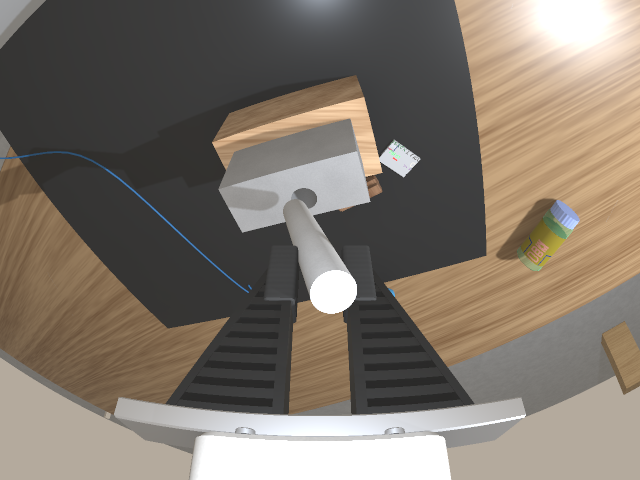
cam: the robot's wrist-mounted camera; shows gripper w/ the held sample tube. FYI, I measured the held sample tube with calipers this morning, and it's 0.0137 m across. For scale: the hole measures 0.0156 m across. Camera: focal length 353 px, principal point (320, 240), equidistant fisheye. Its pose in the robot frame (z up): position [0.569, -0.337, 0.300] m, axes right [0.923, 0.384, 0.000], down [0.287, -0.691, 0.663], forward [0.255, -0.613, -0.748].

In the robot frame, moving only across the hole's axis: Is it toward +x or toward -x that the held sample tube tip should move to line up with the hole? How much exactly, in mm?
+x, 5.0 mm

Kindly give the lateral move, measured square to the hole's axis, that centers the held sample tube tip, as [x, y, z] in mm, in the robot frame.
[5.0, -0.2, 0.0]

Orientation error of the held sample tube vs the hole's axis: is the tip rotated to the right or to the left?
left

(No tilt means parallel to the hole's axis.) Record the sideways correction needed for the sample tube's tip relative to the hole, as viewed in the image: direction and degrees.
Right, 8°

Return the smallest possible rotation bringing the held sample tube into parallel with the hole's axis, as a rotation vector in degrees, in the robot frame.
[26, 0, 0]

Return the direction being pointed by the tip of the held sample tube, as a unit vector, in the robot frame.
[-0.01, -0.43, -0.90]

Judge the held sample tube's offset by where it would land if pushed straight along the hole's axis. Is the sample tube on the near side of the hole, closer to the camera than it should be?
Yes

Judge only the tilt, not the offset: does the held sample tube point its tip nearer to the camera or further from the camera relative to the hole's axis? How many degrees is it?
further, 25°

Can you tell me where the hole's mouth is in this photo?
(304, 199)

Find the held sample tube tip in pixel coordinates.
(294, 210)

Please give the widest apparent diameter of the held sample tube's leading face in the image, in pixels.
22 px

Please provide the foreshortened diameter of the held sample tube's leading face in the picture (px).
21 px

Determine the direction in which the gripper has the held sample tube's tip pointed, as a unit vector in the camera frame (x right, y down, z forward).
[-0.17, -0.30, 0.94]

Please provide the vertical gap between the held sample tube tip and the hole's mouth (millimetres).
14.5 mm

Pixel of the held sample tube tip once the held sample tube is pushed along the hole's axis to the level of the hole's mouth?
(296, 196)

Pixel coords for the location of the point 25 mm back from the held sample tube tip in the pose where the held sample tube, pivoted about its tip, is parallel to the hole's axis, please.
(292, 240)

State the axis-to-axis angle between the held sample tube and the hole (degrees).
26°
